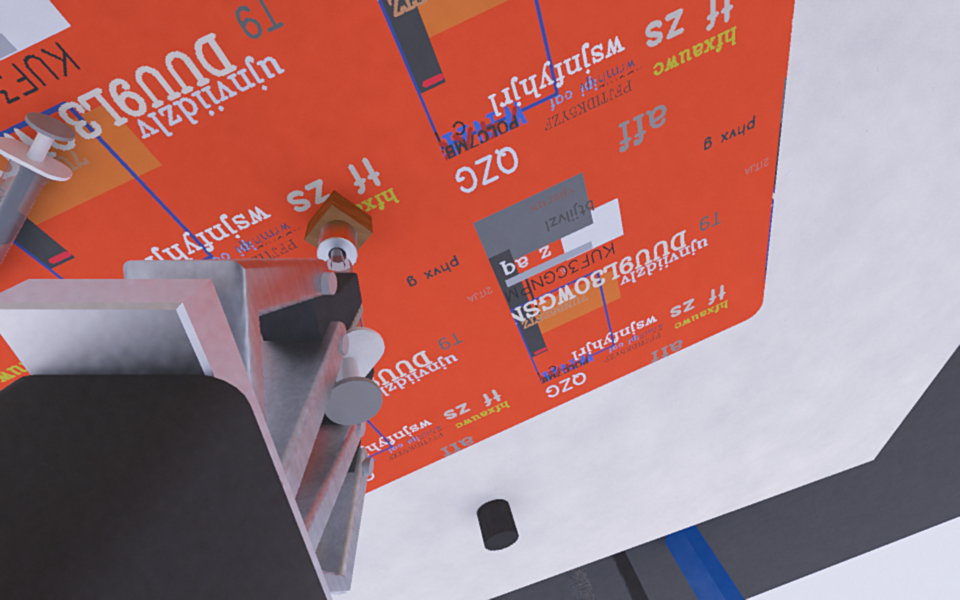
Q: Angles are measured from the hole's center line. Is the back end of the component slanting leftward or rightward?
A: It slants rightward.
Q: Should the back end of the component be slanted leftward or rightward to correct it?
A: It should be slanted leftward.
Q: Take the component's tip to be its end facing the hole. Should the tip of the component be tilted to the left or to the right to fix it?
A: The tip should be tilted to the right.
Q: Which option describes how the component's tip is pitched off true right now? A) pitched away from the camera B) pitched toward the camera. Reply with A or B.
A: A
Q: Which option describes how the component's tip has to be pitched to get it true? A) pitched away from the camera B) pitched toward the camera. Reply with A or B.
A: B
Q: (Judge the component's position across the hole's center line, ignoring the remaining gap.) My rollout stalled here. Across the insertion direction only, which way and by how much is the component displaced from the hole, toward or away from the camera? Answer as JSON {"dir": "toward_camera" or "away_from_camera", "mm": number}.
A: {"dir": "toward_camera", "mm": 1.4}
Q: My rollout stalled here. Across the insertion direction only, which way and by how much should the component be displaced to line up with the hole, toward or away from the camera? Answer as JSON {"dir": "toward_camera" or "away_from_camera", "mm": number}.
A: {"dir": "away_from_camera", "mm": 1.4}
